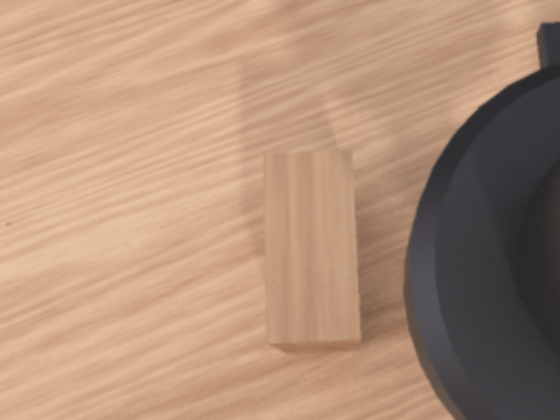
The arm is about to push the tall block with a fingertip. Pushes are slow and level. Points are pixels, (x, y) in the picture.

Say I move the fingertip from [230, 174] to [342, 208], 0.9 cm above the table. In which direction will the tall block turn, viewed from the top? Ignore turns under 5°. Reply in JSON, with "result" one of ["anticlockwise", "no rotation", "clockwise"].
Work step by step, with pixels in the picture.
In the picture, it goes mostly right.
The center of mass is at [316, 261]. Projected to the push's height, it's at [320, 271].
The push's line passes above the center of mass.
Pushing right, above the center of mass, turns it clockwise.
Answer: {"result": "clockwise"}
